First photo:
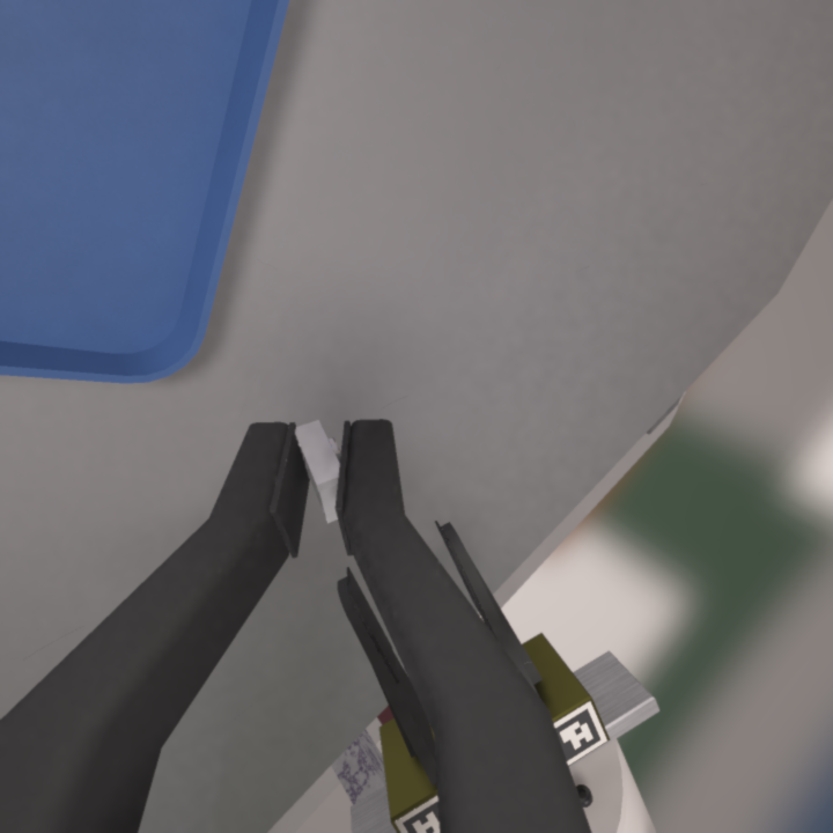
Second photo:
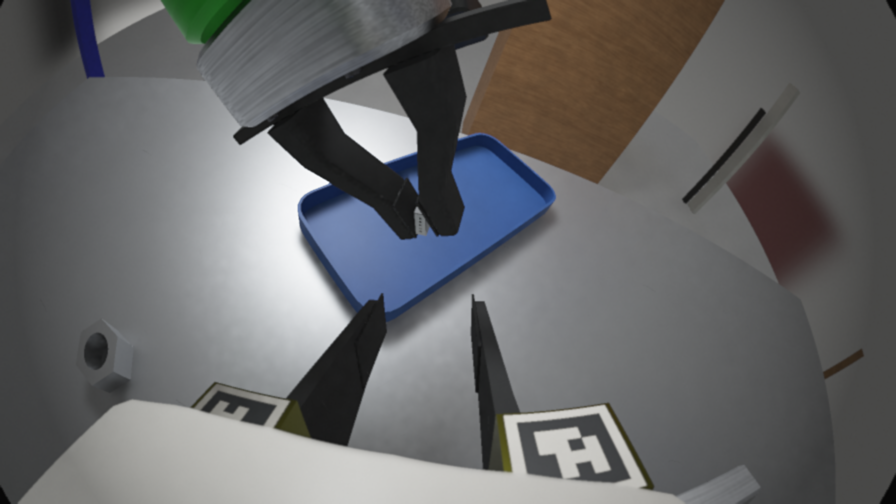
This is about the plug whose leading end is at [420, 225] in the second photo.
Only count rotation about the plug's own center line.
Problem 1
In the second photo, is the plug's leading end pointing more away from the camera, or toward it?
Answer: Toward
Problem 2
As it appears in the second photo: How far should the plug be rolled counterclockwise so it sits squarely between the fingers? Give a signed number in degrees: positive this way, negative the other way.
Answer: 25
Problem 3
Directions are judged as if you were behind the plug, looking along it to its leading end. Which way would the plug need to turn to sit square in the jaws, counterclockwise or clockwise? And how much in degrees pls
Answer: Clockwise, 25 deg
